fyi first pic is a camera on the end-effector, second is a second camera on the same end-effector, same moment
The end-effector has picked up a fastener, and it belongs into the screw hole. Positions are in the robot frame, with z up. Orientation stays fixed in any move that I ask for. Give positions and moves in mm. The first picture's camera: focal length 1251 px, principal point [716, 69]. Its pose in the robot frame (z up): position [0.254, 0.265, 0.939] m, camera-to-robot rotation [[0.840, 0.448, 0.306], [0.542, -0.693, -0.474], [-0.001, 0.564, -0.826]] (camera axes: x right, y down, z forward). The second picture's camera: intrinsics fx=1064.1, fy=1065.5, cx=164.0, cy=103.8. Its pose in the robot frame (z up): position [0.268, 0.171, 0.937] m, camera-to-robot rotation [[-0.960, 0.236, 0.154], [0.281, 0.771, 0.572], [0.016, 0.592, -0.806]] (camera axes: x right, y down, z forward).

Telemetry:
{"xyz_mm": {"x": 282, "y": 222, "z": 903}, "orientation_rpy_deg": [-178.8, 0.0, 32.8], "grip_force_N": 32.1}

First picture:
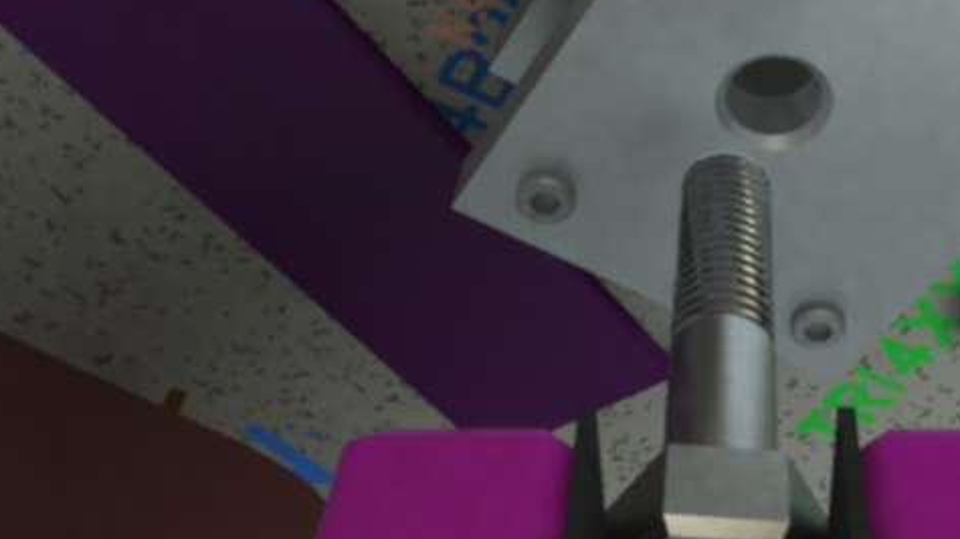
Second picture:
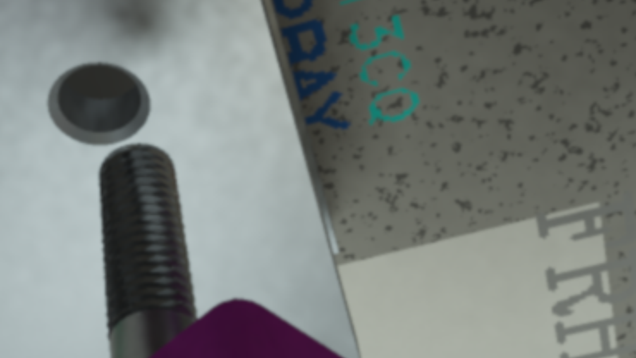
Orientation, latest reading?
[-178.8, 0.0, 32.8]
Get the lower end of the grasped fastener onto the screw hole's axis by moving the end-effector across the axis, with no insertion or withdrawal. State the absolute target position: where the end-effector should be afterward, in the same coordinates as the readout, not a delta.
{"x": 286, "y": 223, "z": 903}
